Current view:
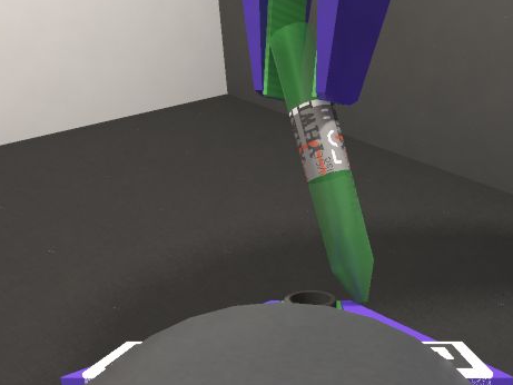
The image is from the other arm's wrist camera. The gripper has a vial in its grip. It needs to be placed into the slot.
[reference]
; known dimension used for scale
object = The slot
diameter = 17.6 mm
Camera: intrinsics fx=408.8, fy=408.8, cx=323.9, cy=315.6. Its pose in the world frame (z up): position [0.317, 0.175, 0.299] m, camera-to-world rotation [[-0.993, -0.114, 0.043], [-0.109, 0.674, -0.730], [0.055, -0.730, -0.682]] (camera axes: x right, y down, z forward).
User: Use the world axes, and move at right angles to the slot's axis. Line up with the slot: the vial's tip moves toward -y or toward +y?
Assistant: -y
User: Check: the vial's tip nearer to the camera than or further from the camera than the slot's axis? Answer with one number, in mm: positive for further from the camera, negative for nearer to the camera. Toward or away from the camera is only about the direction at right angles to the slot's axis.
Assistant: -10.5
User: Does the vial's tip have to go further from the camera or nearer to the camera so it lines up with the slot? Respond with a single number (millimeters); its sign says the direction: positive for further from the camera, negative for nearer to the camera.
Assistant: +10.5
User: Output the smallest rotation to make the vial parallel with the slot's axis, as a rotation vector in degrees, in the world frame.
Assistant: [-10, -16, -5]
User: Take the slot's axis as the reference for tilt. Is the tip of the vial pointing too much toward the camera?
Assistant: Yes
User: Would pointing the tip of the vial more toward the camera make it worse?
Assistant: Yes
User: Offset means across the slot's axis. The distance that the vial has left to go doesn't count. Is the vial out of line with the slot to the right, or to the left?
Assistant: right
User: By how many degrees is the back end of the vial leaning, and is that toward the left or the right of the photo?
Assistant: 16°, toward the left.
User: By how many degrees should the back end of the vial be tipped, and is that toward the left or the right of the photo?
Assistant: 16°, toward the right.
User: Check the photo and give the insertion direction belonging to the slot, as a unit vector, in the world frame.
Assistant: [-0.09, 0.35, -0.93]
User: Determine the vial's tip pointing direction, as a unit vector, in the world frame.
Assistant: [-0.37, 0.49, -0.79]
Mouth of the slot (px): (310, 298)
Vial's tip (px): (362, 302)
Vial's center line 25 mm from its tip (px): (346, 240)
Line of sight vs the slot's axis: 70 degrees
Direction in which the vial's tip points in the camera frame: [0.27, 0.95, 0.17]
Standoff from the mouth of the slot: 2.3 mm
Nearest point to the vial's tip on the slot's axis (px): (310, 293)
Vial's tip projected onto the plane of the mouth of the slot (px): (362, 308)
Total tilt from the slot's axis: 20 degrees
